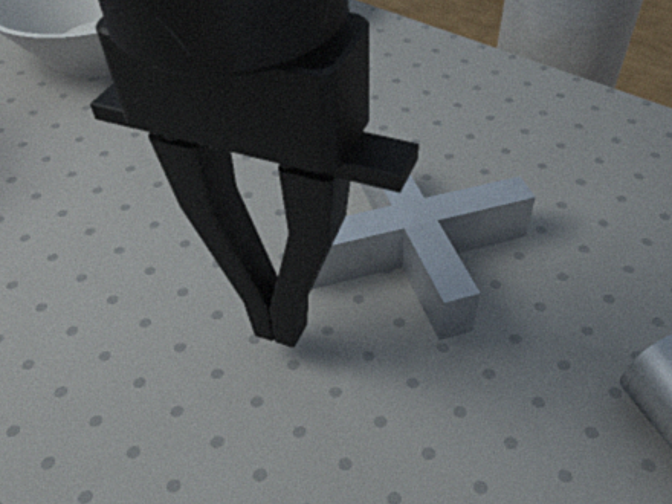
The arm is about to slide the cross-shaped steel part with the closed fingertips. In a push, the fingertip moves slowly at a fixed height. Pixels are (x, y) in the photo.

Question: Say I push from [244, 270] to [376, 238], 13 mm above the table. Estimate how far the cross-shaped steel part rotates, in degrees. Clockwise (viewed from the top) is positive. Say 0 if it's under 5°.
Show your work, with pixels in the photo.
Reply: In the photo, it goes mostly right.
The center of mass is at [412, 232].
The push's line passes through the center of mass.
Pushing right, through the center of mass, slides it with almost no turn.
Answer: 0
